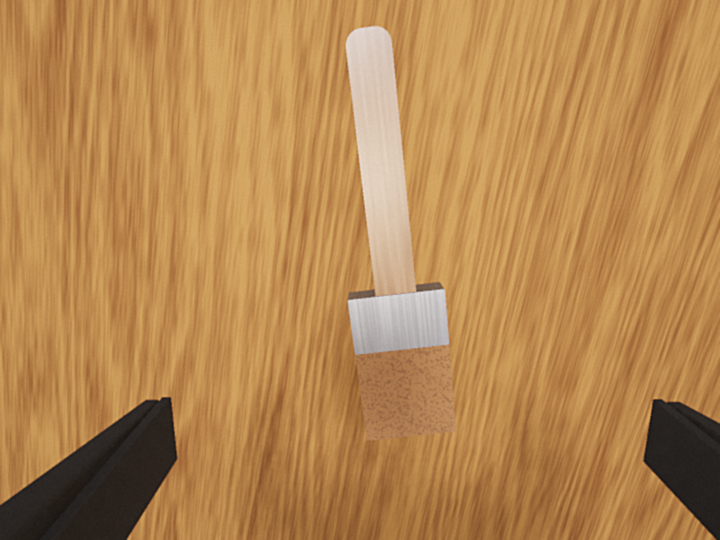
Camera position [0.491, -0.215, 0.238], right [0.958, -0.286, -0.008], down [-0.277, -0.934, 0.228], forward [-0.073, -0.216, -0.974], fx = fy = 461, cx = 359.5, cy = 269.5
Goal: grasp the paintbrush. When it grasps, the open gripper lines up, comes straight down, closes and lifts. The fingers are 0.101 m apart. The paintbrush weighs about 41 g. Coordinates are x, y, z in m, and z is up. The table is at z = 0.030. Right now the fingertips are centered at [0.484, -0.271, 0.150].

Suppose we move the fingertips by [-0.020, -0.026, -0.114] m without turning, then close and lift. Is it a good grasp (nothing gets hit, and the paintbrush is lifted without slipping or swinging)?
Yes.

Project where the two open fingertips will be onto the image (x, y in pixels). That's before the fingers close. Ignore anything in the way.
[253, 350] and [468, 351]
